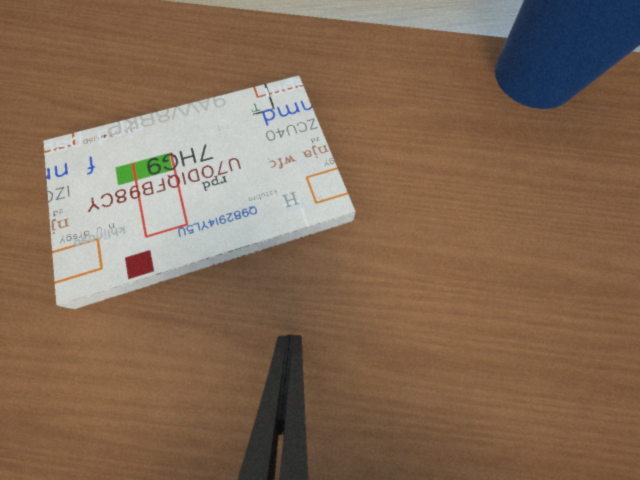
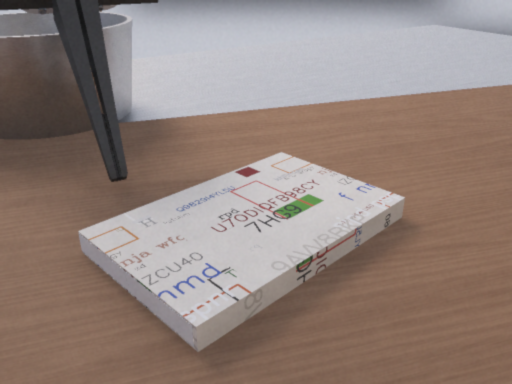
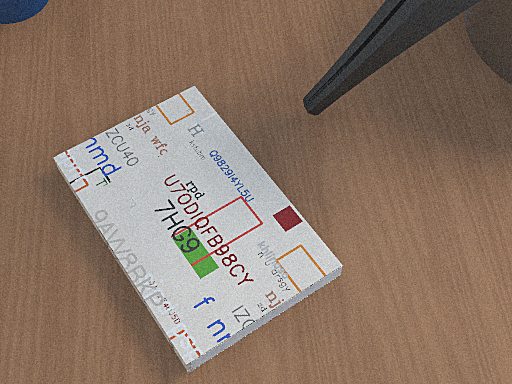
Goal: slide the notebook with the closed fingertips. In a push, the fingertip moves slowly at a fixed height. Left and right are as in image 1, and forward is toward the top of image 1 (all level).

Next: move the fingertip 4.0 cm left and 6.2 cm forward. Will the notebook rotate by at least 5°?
No

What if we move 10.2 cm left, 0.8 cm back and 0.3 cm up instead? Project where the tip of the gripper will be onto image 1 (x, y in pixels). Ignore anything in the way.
(19, 362)

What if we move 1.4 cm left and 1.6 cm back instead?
(251, 384)
